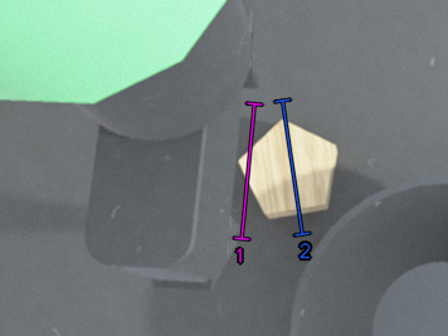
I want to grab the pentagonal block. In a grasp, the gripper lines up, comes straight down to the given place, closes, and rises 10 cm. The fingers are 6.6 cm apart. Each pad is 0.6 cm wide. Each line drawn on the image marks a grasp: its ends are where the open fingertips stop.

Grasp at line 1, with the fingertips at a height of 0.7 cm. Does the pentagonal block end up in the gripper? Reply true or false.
false
